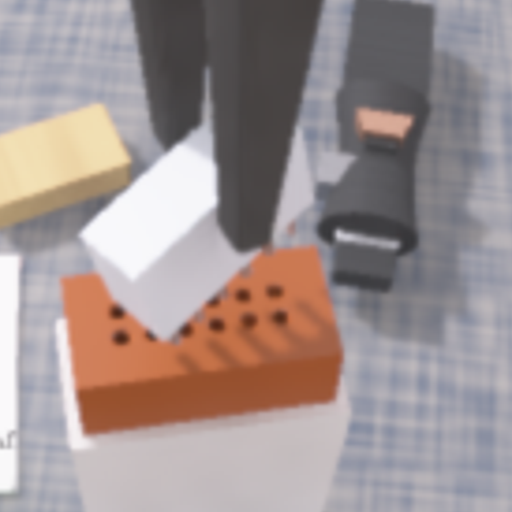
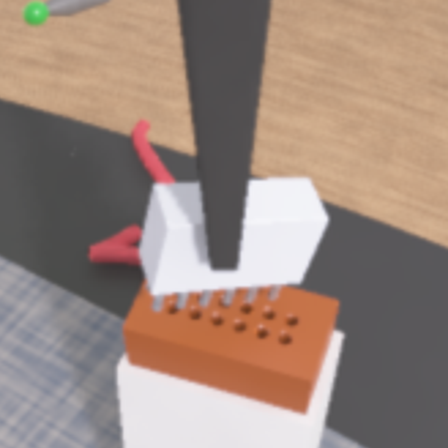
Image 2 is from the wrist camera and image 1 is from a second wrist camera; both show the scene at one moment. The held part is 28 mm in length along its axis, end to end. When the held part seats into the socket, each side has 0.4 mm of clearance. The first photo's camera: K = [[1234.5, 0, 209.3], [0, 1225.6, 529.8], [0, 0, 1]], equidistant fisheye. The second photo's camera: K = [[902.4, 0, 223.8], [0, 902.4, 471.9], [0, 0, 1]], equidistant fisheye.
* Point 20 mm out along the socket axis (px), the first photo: (198, 234)
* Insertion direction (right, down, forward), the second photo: [0.00, 0.43, 0.90]
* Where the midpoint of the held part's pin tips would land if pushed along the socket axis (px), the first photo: (222, 303)
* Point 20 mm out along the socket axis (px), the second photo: (232, 255)
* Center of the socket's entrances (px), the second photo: (231, 313)

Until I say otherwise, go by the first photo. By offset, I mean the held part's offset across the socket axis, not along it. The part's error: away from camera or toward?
Away from the camera.

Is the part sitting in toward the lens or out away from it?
out

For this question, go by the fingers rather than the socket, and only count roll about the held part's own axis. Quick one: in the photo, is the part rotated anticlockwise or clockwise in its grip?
It's rotated anticlockwise in its grip.

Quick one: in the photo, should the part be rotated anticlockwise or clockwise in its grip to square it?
It should be rotated clockwise in its grip.
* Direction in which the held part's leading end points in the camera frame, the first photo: [0.17, 0.28, 0.95]

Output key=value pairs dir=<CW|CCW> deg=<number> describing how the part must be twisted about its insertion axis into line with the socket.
dir=CW deg=34
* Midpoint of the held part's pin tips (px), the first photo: (222, 274)
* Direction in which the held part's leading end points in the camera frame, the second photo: [-0.22, 0.47, 0.86]
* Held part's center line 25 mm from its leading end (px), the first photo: (194, 189)
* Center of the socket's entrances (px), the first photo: (199, 313)
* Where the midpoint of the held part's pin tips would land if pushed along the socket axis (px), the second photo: (212, 313)

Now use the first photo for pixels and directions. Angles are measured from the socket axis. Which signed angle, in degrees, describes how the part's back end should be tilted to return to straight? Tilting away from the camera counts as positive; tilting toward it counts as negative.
+9°

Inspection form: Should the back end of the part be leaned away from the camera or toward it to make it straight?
The back end should be leaned 9° away from the camera.

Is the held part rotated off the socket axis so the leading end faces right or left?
Right

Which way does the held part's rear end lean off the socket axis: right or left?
Left
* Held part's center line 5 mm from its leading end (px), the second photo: (217, 277)
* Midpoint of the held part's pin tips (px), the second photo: (212, 292)
